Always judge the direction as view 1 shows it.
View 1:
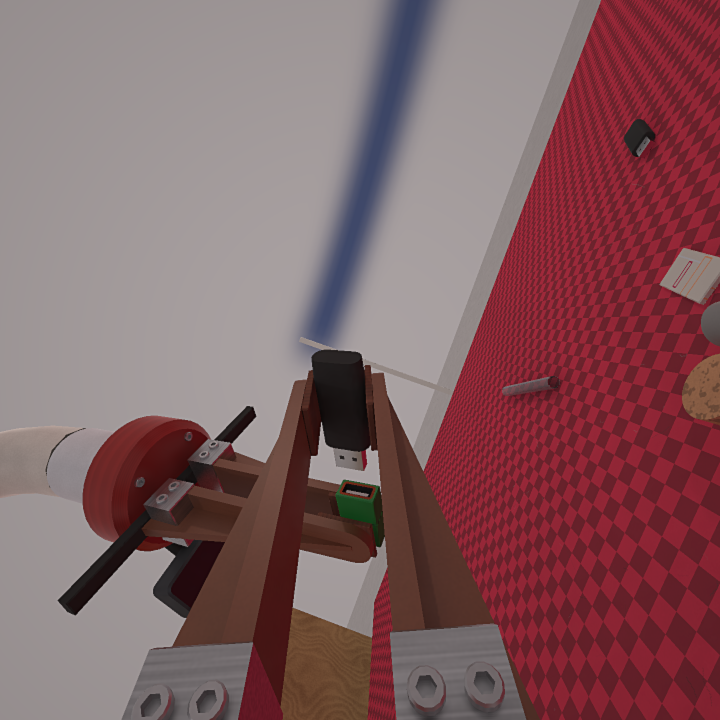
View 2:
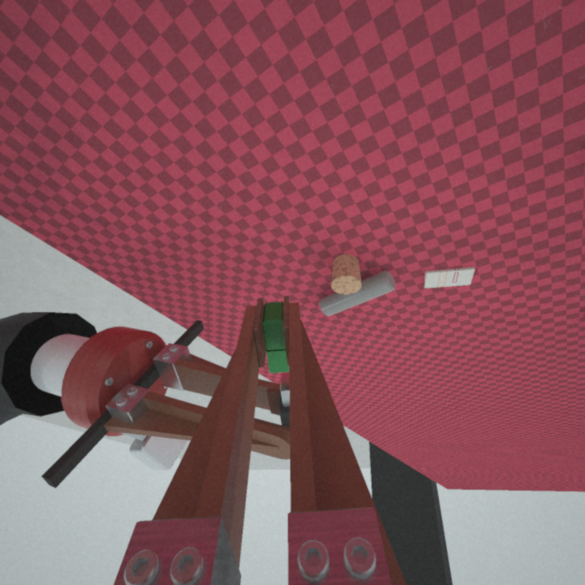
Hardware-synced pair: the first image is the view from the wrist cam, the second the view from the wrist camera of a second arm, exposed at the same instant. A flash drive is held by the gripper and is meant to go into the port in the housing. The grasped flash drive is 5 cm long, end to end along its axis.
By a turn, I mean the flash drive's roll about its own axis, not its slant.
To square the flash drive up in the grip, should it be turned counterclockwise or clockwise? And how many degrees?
Counterclockwise, 19.8°
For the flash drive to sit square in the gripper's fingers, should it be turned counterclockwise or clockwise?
Counterclockwise
